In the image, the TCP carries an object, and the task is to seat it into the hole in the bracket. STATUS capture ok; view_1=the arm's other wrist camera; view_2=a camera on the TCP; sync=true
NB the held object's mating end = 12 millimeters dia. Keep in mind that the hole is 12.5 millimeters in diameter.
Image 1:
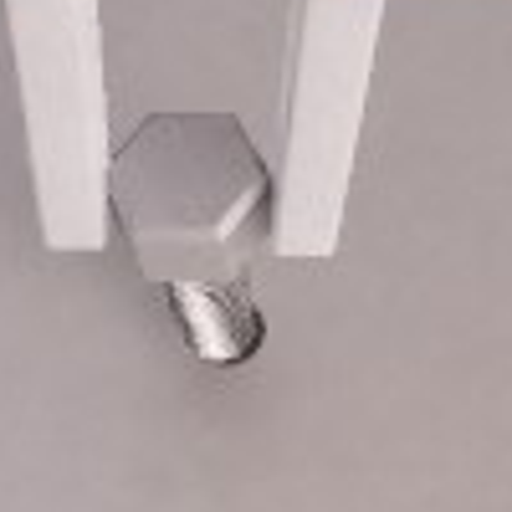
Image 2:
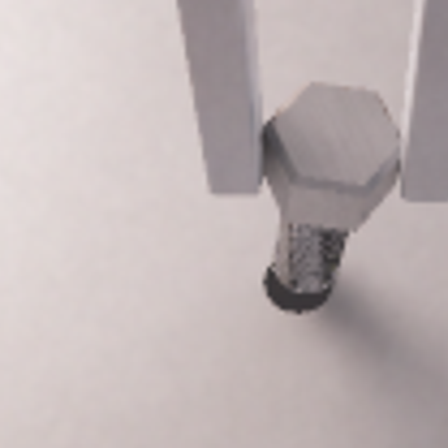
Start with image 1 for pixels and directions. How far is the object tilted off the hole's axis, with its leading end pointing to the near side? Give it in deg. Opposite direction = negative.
-1

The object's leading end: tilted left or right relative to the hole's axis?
Right

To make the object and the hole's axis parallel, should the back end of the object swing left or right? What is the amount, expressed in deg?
7 deg right
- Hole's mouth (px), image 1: x=224, y=328
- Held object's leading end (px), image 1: x=217, y=327
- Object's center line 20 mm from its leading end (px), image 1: x=202, y=259
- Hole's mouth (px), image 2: x=298, y=281
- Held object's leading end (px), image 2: x=305, y=264
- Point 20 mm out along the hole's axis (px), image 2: x=296, y=227
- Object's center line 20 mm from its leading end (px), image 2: x=318, y=208
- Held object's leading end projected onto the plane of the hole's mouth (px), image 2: x=305, y=274
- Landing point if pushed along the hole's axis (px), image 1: x=216, y=338

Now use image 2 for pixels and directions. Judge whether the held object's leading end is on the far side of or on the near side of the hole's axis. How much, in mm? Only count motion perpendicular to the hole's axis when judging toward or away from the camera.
2 mm to the far side
